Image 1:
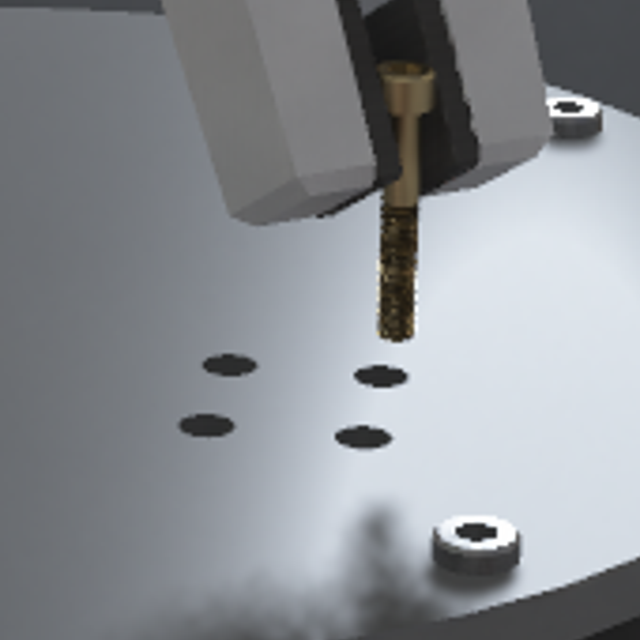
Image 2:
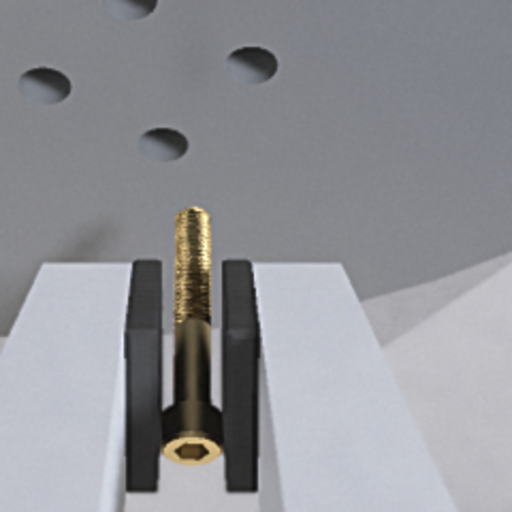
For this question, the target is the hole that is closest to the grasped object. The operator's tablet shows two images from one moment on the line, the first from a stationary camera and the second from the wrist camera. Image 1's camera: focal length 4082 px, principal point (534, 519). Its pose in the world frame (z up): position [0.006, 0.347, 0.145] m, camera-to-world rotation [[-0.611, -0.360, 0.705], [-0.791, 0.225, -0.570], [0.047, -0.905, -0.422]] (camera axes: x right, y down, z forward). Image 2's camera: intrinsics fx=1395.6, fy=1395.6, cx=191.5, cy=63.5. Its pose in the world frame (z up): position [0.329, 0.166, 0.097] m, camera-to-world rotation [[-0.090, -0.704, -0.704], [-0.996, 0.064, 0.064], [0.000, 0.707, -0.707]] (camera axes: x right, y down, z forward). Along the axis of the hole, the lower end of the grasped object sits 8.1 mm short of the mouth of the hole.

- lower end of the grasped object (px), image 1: (395, 335)
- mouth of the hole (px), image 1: (363, 437)
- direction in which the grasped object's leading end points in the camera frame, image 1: [-0.04, 0.90, 0.43]
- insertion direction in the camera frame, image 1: [-0.05, 0.91, 0.42]
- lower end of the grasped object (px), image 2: (192, 217)
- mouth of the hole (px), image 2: (163, 145)
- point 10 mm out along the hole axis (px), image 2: (161, 236)
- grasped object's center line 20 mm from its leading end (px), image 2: (192, 433)
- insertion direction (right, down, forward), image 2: [0.00, -0.71, 0.71]
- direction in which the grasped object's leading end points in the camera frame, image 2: [0.00, -0.71, 0.71]
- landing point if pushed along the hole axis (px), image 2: (192, 144)
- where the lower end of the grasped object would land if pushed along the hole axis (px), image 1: (392, 431)
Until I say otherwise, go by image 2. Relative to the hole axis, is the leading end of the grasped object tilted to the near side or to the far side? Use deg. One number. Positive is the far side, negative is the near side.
0
